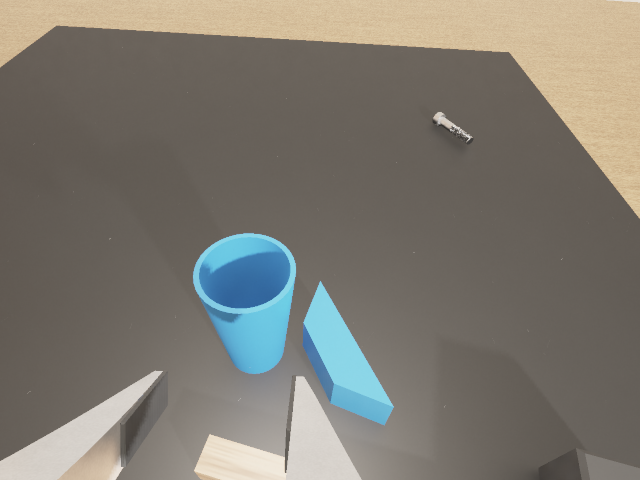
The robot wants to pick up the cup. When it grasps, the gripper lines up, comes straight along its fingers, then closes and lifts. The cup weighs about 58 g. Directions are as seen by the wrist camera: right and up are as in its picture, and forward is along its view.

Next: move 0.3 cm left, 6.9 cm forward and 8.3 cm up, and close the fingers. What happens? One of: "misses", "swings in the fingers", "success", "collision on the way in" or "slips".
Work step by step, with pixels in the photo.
Open fingertips: (206, 214) and (294, 218)
Their height above the table: 12.8 cm
Way in: clear.
Between the pads: nothing. They close 2.4 cm to the side of it.
Answer: misses

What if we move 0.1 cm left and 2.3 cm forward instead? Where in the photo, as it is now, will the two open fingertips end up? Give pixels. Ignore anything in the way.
(184, 370) and (293, 374)

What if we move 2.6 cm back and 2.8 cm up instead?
(142, 341) and (286, 347)

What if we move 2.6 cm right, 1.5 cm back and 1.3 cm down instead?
(216, 432) and (350, 437)
